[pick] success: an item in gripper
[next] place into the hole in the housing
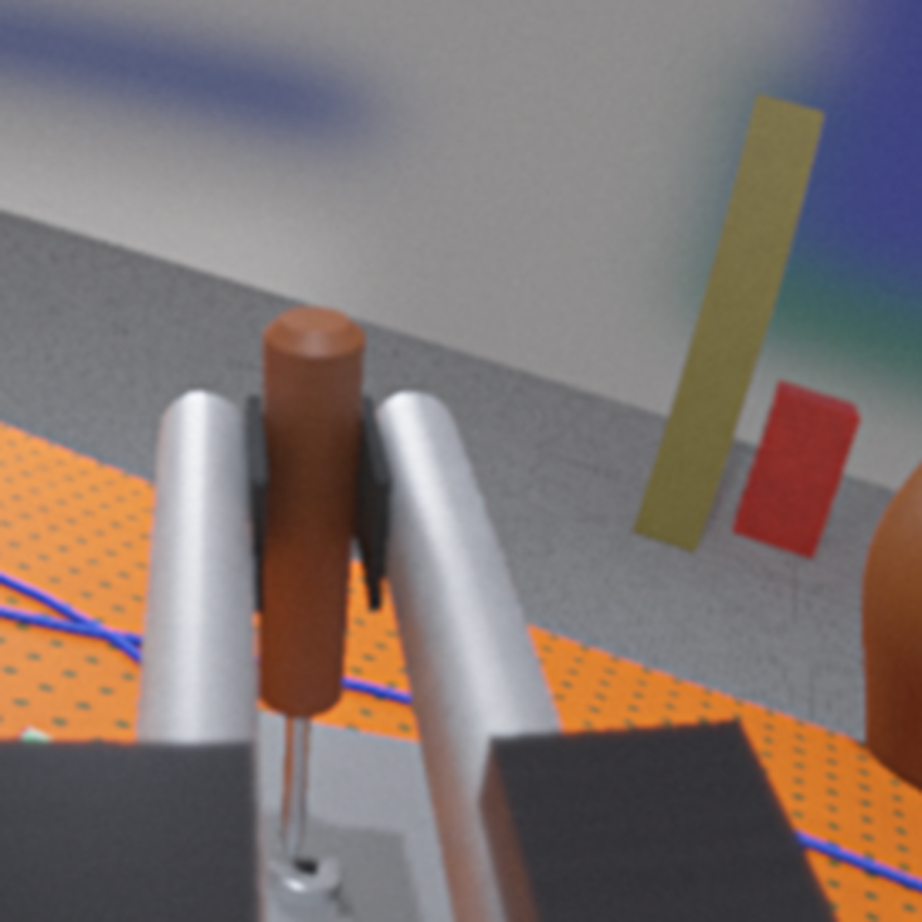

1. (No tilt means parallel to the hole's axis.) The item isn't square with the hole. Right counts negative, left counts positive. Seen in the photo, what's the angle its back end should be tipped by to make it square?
-9.7°
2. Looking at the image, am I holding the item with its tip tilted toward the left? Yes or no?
No
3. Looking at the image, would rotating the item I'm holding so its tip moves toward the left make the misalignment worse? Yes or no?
No
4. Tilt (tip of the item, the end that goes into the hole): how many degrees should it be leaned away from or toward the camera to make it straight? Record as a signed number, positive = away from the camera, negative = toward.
-13.6°
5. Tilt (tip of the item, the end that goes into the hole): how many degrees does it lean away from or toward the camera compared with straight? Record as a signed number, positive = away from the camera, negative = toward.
13.6°
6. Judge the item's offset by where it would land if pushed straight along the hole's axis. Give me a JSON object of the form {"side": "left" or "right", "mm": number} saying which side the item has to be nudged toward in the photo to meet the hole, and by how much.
{"side": "right", "mm": 3}
